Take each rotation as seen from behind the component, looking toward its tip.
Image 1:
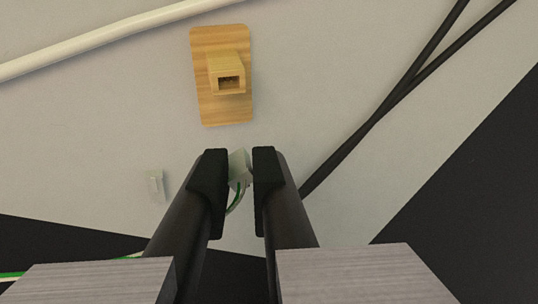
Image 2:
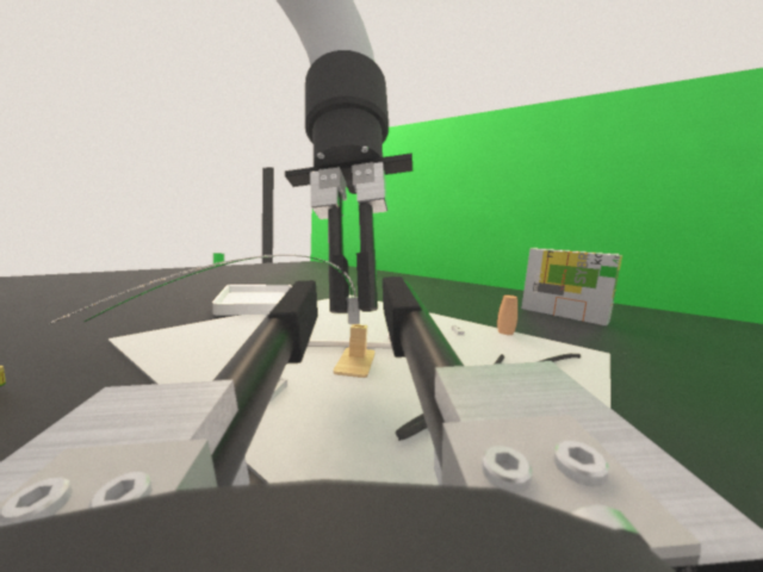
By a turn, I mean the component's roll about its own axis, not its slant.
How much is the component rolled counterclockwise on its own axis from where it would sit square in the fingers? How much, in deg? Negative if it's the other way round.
30
